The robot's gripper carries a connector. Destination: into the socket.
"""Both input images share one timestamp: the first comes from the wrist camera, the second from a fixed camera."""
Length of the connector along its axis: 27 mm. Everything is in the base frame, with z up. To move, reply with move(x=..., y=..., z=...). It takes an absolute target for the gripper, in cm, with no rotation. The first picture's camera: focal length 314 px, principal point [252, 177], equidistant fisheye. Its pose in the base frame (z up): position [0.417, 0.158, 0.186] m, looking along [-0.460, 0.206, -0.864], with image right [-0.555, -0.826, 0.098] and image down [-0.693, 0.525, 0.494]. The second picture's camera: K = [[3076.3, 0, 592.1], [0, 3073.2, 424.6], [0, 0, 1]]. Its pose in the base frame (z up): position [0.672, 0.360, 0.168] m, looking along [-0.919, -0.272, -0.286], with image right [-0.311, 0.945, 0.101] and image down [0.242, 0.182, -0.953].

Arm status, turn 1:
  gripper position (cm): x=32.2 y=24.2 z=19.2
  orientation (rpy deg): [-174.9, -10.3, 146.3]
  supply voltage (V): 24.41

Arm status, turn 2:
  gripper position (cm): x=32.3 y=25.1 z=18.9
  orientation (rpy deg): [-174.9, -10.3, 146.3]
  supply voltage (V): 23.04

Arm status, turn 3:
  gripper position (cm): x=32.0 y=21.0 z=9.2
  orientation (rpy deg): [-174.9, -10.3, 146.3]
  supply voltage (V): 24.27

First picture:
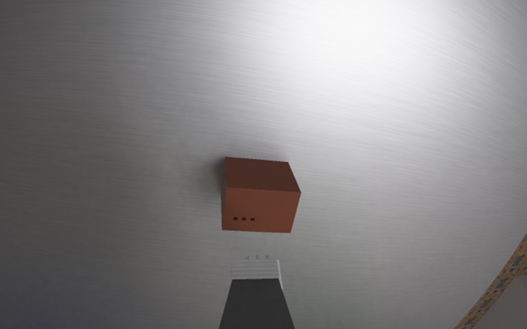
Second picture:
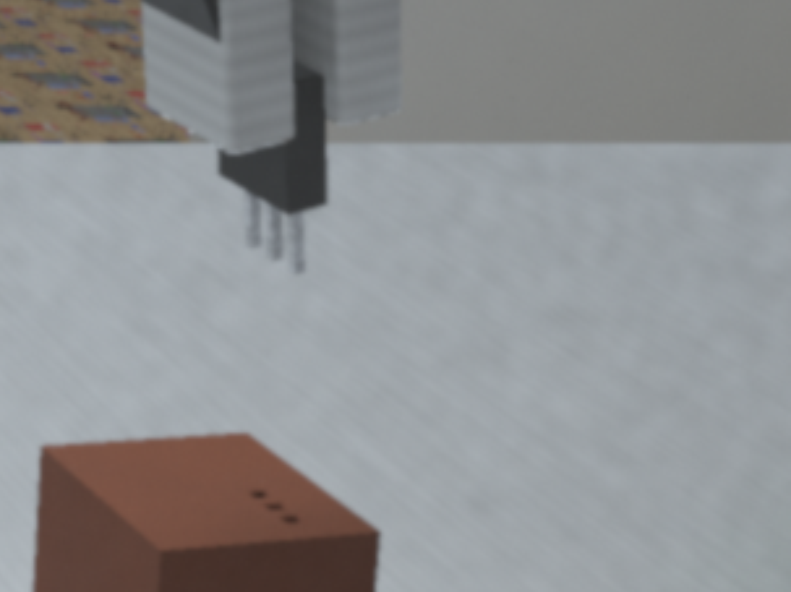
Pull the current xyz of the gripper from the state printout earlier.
x=32.0 y=21.0 z=9.2

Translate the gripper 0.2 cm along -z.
move(x=32.0, y=21.0, z=9.0)

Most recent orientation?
[-174.9, -10.3, 146.3]

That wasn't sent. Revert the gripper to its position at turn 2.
move(x=32.3, y=25.1, z=18.9)
